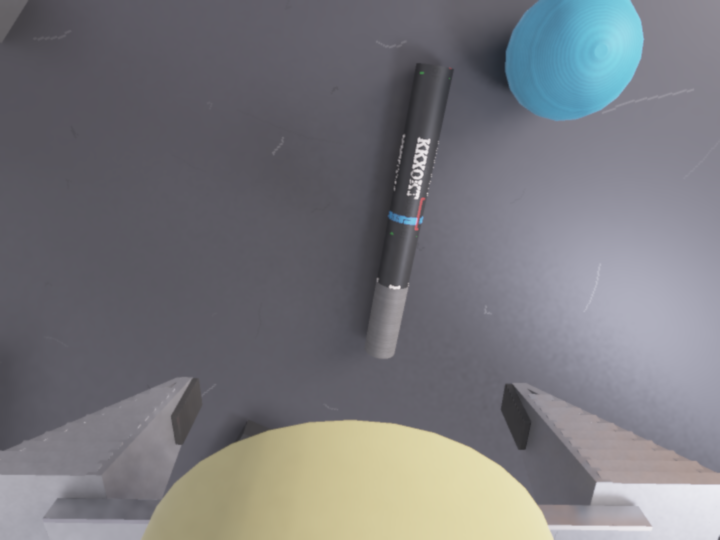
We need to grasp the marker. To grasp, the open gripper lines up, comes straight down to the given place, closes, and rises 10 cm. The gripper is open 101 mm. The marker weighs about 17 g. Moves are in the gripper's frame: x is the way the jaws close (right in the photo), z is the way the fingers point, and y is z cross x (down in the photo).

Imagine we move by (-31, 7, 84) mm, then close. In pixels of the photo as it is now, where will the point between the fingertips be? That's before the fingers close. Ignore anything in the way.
(294, 300)

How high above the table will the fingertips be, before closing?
7 mm

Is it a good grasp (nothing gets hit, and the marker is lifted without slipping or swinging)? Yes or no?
No

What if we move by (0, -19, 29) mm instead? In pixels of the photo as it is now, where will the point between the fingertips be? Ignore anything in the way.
(354, 304)

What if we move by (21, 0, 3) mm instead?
(414, 388)

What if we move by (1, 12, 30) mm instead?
(355, 372)

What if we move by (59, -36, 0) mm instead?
(545, 299)

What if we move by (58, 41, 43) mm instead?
(479, 410)

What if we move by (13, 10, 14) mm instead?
(387, 393)

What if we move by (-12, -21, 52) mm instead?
(325, 274)

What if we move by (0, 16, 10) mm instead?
(352, 412)
